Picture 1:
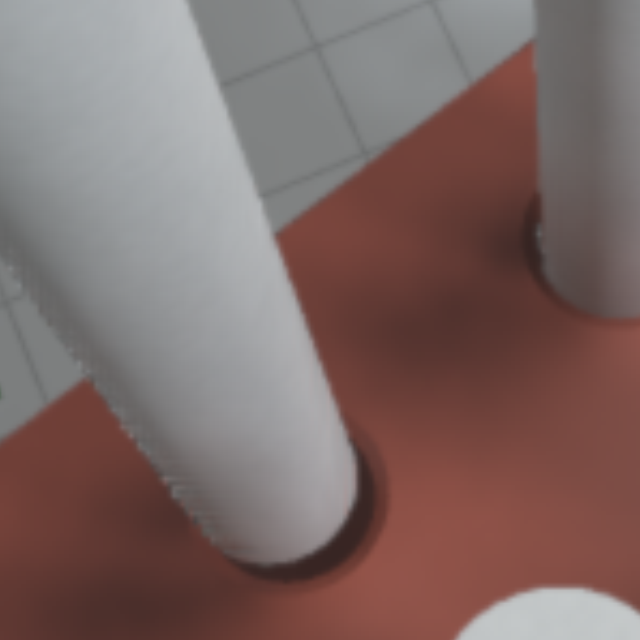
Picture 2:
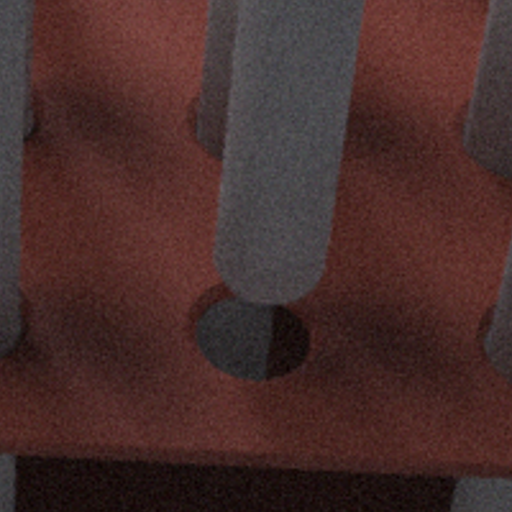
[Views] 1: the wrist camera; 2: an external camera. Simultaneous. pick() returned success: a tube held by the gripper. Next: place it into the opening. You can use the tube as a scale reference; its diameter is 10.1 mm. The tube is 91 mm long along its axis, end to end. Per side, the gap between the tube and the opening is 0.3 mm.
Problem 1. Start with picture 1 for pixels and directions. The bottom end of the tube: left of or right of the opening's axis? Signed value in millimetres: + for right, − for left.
0.0

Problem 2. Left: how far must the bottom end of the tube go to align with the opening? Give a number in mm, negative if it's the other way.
0.0

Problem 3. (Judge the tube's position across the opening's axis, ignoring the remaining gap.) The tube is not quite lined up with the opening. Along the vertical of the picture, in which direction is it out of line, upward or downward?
Downward

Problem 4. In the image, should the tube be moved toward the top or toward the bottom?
Top

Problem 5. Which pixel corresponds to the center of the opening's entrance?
x=288, y=495

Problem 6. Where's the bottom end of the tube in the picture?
x=272, y=483

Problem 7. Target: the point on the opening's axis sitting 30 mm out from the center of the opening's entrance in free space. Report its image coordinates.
x=215, y=354

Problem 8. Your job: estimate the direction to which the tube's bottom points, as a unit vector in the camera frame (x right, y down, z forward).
[-0.01, 0.27, 0.96]

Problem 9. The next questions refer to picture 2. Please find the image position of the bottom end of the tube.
x=268, y=266

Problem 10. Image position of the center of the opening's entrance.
x=253, y=329

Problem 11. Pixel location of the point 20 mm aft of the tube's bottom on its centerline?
x=287, y=112

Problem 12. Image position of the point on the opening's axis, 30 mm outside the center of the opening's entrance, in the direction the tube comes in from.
x=282, y=101

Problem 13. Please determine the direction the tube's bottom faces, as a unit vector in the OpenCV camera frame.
[-0.01, 0.73, 0.68]

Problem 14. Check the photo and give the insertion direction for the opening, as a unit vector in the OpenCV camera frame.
[-0.01, 0.73, 0.68]

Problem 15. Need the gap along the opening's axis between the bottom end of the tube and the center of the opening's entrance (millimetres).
7.8

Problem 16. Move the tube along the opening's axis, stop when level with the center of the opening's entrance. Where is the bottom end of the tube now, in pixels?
x=260, y=322

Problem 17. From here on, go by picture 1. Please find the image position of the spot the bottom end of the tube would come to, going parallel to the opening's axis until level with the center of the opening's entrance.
x=288, y=513
